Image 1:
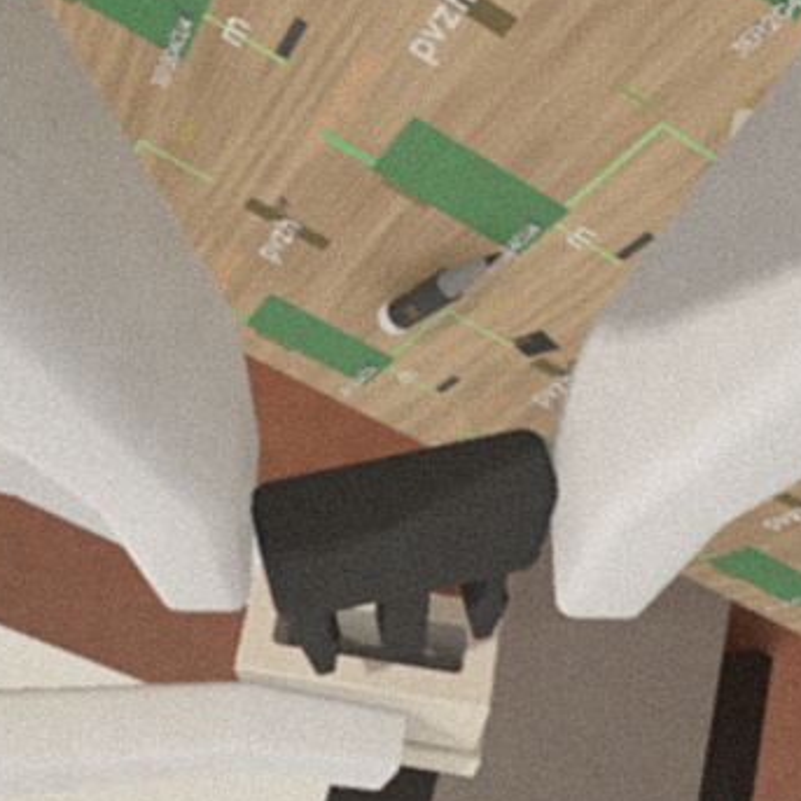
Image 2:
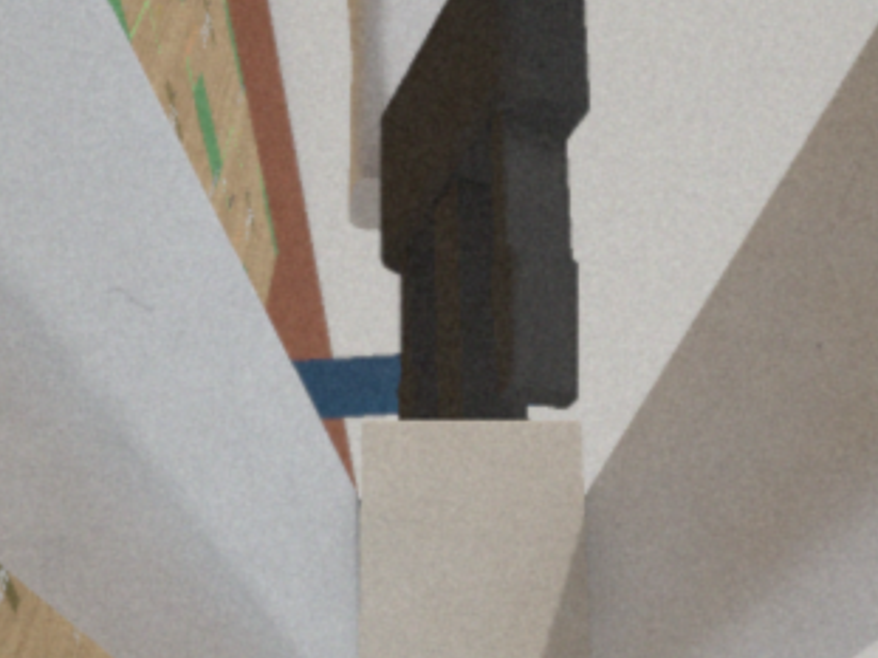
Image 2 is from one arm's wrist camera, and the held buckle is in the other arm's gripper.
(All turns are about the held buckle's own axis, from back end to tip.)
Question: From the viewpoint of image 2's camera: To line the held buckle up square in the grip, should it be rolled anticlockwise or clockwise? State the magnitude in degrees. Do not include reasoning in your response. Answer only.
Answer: 14° anticlockwise
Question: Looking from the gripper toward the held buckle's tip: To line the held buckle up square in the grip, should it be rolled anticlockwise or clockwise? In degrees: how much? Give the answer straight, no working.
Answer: 14° clockwise
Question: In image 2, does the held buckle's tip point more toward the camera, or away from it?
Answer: toward
